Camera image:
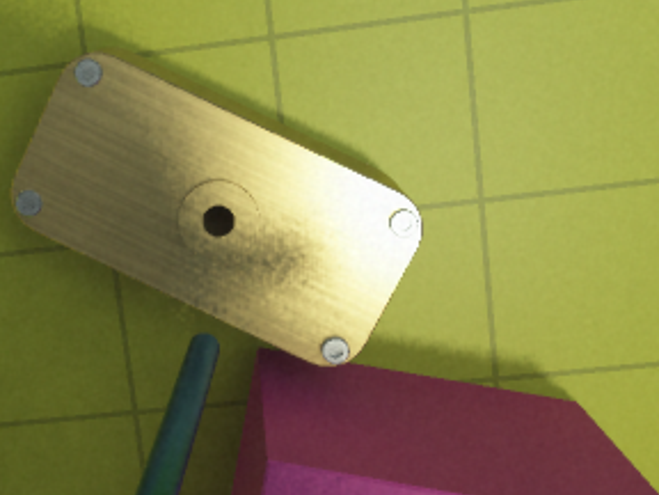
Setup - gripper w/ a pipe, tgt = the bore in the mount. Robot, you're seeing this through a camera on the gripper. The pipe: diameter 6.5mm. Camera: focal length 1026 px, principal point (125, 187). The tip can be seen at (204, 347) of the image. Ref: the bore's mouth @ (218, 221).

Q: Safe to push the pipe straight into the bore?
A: Not yet. Swing the pipe's tail end 6° right and 6° up in the image, pivoting on its tip. Move the pipe 2.4 mm right and 24.6 mm up in the image. Then guide it straight in.
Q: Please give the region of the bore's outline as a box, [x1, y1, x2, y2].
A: [202, 205, 234, 236]
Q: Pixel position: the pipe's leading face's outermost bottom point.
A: (204, 361)
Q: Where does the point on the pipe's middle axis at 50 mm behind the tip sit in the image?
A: (162, 476)
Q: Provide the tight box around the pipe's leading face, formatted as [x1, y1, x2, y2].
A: [188, 333, 220, 361]
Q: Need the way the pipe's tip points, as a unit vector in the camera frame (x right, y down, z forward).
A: [0.21, -0.27, 0.94]
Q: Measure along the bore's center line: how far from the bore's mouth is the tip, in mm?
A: Hard to tell when looking along the axis: probably 2 to 25 mm. A side view would settle it.
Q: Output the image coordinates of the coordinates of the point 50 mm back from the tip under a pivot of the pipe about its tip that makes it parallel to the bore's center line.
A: (197, 449)
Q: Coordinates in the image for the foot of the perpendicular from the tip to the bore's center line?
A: (218, 231)
